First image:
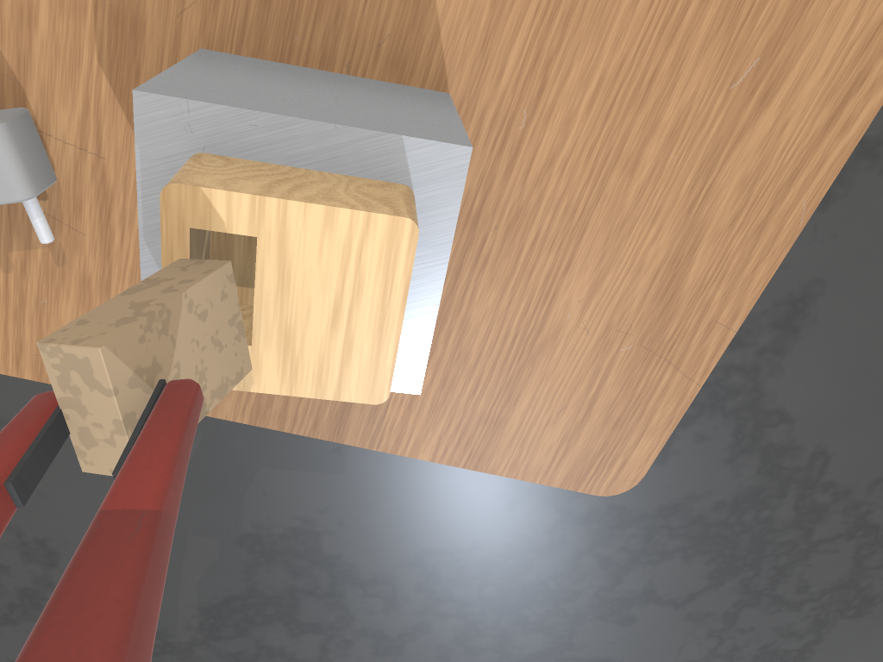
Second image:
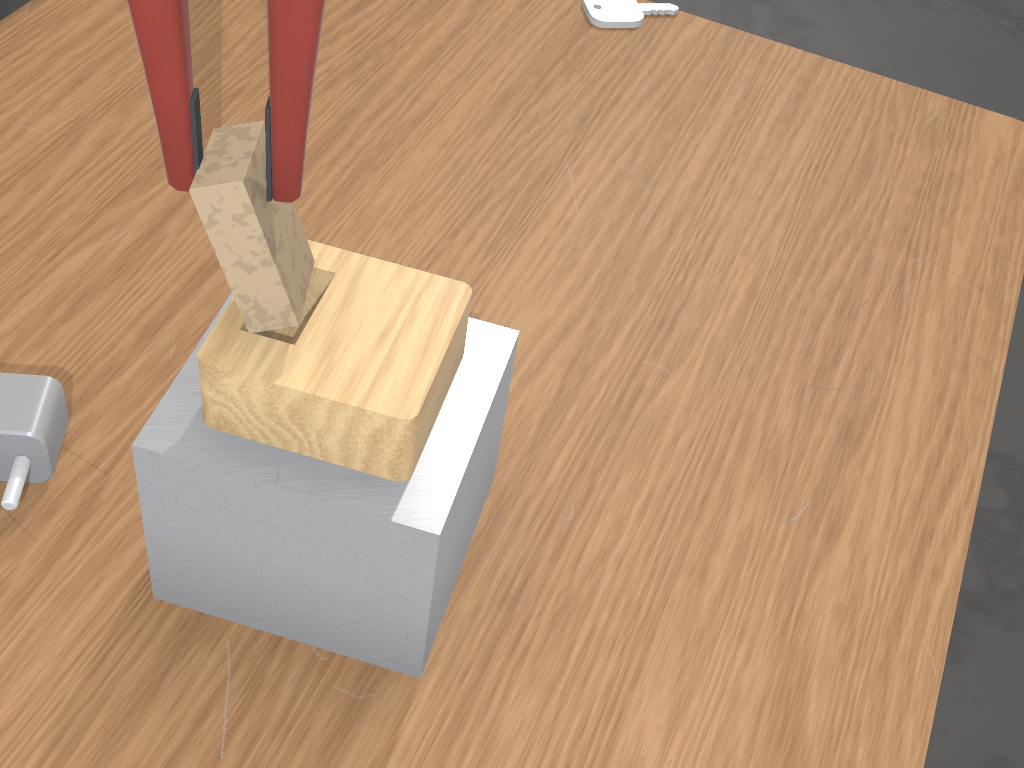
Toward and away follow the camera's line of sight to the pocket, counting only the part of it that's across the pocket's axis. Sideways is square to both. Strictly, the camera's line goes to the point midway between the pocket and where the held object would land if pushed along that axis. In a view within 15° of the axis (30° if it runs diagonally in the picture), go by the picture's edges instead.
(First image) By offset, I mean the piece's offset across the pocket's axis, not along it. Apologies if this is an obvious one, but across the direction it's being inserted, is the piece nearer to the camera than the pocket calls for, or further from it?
further
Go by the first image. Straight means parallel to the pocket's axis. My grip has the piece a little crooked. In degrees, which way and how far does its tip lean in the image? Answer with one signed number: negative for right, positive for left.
-18°
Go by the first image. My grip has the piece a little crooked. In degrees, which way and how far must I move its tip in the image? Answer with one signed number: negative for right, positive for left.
18°
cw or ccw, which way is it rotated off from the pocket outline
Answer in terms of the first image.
ccw
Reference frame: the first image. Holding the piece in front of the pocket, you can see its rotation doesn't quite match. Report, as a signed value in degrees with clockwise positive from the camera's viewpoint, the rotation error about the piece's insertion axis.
-14 degrees
